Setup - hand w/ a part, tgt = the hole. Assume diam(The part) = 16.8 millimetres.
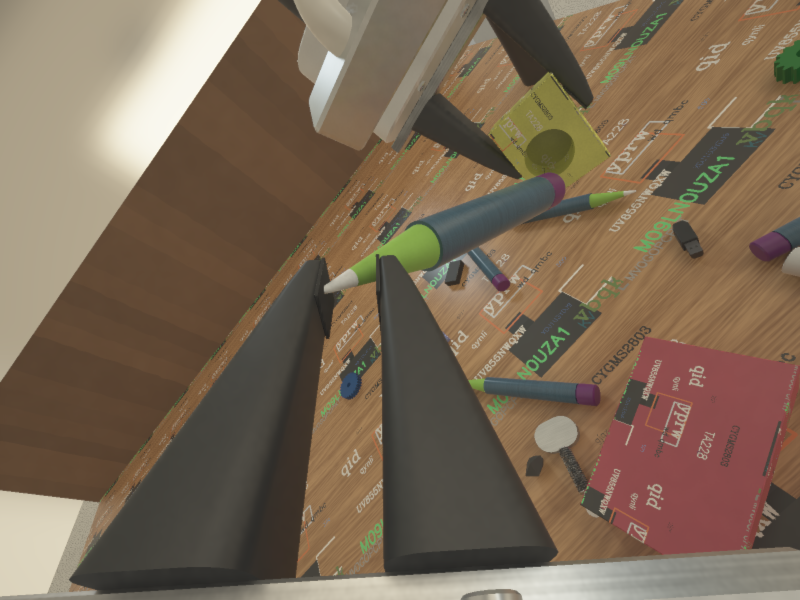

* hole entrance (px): (549, 154)
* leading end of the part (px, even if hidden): (548, 190)
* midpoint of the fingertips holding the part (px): (354, 278)
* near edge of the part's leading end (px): (548, 174)

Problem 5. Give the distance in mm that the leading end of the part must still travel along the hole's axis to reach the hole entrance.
Unclear when looking along the axis: roughly 2 to 23 mm. A side view would settle it.
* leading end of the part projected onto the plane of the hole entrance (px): (547, 179)

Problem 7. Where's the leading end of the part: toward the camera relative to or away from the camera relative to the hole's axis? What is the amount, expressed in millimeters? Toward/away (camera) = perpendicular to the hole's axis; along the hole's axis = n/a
away, 12.2 mm

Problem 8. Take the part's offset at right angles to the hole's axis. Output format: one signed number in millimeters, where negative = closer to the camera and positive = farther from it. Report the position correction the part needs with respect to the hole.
-12.2

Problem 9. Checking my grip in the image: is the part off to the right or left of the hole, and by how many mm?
Left, 1.3 mm

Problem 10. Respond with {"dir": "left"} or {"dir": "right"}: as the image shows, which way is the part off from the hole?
{"dir": "left"}

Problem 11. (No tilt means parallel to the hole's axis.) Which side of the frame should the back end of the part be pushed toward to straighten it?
Right

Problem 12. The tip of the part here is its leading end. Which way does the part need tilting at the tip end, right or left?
Left

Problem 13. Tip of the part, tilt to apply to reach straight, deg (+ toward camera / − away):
12°

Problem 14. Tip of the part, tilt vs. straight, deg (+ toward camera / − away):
-12°
